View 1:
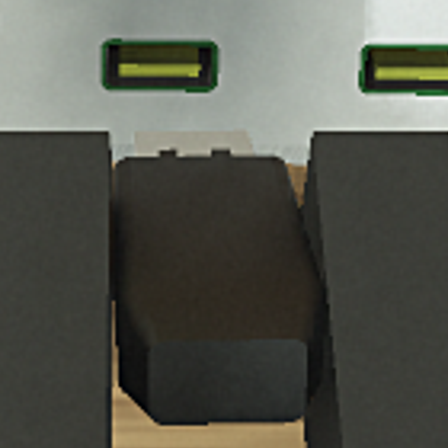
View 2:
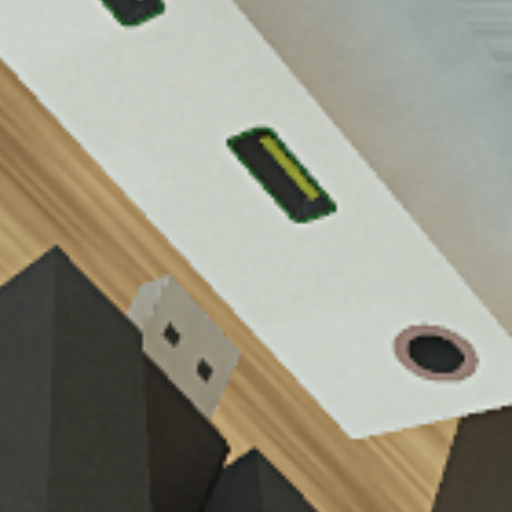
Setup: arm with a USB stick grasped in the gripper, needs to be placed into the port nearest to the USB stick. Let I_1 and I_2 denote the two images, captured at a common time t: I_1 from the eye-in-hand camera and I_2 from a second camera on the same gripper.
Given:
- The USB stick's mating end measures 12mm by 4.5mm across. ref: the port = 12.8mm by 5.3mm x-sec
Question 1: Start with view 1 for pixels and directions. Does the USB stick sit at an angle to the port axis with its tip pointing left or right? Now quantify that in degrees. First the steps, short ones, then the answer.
Tip at [190, 149]
30 mm back along its center line: [214, 298]
If it were straight, that would be at [202, 298]
The difference has a component of 12.3 px right
At about 11.88 px/mm, that's 12.3 / 11.88 = 1.0 mm
Its rear end leans asin(1.0 / 30) = 2° that way, so its tip points left
Final answer: Left, 2 deg

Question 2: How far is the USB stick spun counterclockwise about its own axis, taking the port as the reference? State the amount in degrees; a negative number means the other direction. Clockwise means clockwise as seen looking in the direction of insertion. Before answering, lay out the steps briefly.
Across its tip, its midline runs from [132, 150] to [248, 149]
Matched to the port, that would run from [132, 149] to [248, 149]
So it's rolled about 1° counterclockwise
Final answer: 1

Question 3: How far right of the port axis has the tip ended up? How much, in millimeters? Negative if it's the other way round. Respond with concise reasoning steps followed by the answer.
Tip at [190, 149], port at [159, 65]
Gap along the axis ≈ 24.6 mm
Pushed straight in, it lands at [184, 64]
Its miss has a component of 24.7 px right
Scale that way ≈ 8.38 px/mm
Offset = 24.7 / 8.38 = 2.9 mm
Final answer: 2.9
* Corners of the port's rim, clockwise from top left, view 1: [106, 44], [213, 45], [212, 87], [105, 85]
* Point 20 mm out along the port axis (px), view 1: [161, 133]
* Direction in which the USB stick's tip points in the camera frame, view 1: [-0.03, -0.34, 0.94]
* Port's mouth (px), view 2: [282, 175]
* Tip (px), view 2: [192, 318]
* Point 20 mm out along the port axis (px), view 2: [225, 304]
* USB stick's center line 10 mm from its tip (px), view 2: [156, 389]
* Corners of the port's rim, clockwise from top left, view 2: [230, 142], [265, 128], [333, 208], [297, 220]
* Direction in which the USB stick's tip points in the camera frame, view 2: [0.38, -0.70, 0.60]
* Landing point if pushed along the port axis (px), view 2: [264, 158]
